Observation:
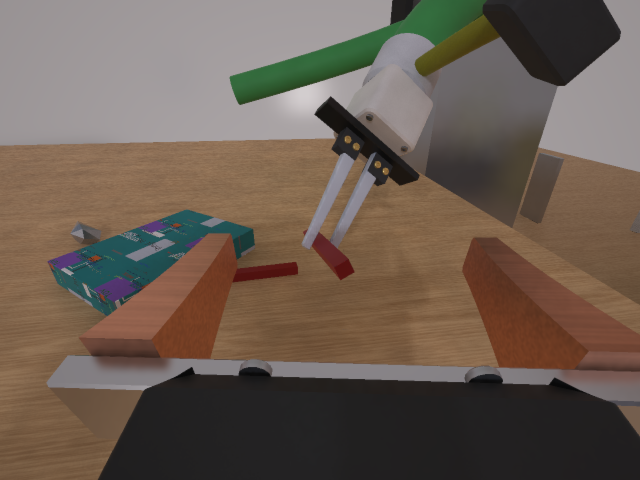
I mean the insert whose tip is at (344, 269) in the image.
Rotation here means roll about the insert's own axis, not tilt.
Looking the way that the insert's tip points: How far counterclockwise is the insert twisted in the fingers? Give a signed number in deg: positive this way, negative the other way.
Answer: 28
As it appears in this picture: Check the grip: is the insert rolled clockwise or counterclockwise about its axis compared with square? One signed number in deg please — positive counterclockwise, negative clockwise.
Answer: -28
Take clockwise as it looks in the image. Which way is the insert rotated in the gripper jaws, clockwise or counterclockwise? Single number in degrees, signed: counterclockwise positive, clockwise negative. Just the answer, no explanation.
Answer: -28
